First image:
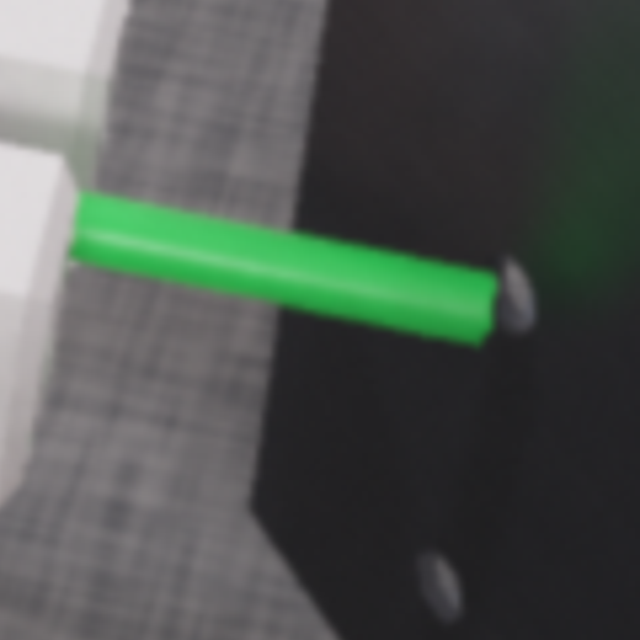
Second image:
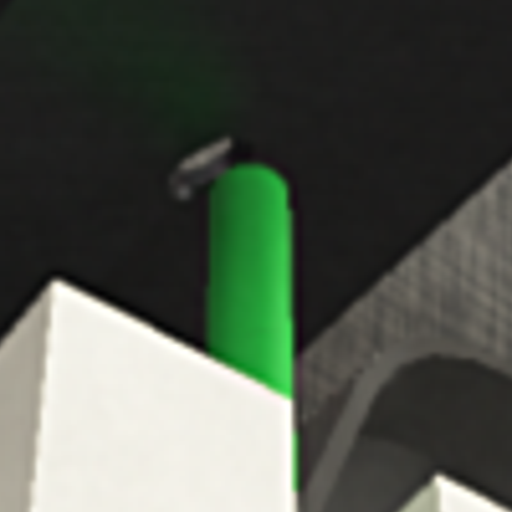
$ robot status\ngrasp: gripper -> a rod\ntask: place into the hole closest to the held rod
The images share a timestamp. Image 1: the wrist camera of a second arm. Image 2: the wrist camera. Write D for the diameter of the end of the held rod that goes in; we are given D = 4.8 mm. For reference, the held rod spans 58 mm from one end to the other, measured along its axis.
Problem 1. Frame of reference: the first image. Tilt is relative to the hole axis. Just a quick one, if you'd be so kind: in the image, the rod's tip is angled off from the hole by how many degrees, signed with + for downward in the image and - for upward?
+31°
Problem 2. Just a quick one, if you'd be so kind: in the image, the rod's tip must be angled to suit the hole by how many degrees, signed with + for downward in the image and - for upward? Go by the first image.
-31°
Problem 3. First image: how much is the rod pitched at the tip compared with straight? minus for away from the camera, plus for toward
+21°
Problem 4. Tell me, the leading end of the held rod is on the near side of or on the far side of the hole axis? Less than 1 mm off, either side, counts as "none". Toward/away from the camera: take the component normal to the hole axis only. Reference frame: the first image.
near side
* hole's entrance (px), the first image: (508, 295)
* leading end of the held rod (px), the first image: (488, 310)
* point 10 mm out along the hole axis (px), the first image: (384, 337)
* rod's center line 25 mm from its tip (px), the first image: (133, 237)
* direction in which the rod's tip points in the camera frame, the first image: [0.98, 0.20, -0.08]
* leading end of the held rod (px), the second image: (249, 193)
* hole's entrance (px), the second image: (211, 168)
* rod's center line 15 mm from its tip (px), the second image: (249, 354)
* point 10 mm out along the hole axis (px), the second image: (283, 300)
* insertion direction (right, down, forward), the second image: [-0.45, -0.82, 0.35]
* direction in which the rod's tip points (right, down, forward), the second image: [0.00, -0.66, 0.75]
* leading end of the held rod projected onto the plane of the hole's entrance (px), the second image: (231, 161)
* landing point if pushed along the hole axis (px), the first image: (519, 299)
